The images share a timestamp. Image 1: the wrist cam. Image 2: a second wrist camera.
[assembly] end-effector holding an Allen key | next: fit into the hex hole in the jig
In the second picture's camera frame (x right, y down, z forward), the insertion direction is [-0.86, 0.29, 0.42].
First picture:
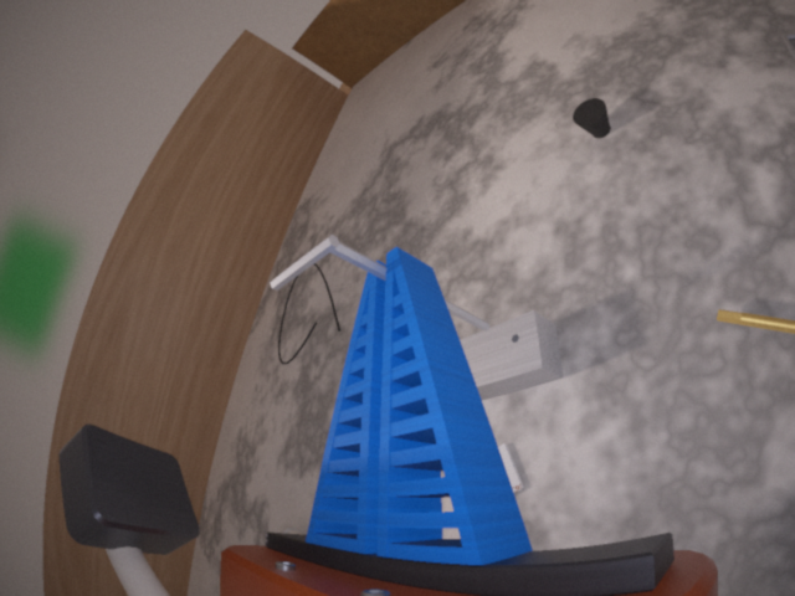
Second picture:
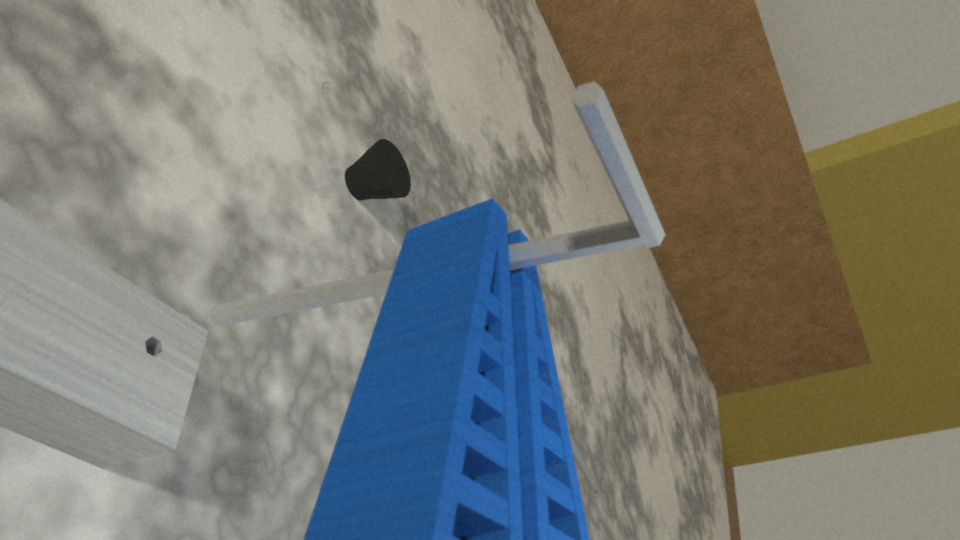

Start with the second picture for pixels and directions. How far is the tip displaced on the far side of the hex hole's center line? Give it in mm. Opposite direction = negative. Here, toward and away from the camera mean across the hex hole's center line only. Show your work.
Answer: The second picture: tip at (216, 316), hex hole at (153, 346)
The first picture: tip at (486, 326), hex hole at (515, 338)
Let g be the gap along the axis, d the offset away from the second picture's camera, and s the offset downward in the second picture
s ≈ -1.4 mm
In the second picture it looks 11.7 mm out along the axis: 0.67 g + 0.74 d + 0.01 s = 11.7
In the first picture it looks 1.5 mm across the axis (down is positive): -1.0 d + 0.06 s = 1.5
Solving: g = 19.2 mm, d = -1.6 mm
Answer: -1.6
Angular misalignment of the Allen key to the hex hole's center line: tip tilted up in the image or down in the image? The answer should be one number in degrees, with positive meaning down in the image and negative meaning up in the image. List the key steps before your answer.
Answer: Tip at (216, 316)
50 mm back along its center line: (460, 267)
If it were straight, that would be at (447, 231)
The difference has a component of 37.9 px down in the image
At about 6.4 px/mm, that's 37.9 / 6.4 = 5.9 mm
Its back end leans asin(5.9 / 50) = 7° that way, so its tip points up in the image
Answer: -7
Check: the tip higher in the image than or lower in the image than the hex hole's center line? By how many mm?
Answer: 1.4 mm higher
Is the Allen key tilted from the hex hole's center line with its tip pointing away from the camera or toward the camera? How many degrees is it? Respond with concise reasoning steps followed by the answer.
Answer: If it were straight, the Allen key would be seen about 47° from end-on
It's seen about 48° from end-on
Its back end leans 48 - 47 = 1° away from the camera, so its tip points toward the camera
Answer: 1 deg toward
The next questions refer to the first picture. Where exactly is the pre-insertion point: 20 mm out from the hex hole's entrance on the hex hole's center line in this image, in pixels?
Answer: (489, 324)
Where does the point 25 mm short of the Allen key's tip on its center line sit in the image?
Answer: (451, 308)
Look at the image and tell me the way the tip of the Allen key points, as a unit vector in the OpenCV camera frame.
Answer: [0.67, 0.35, 0.65]
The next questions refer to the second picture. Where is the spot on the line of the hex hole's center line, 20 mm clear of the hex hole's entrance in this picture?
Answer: (228, 320)
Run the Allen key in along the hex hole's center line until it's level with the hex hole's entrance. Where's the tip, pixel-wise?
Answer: (145, 342)
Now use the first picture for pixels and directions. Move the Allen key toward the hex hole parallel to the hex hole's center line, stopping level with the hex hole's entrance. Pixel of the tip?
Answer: (511, 340)
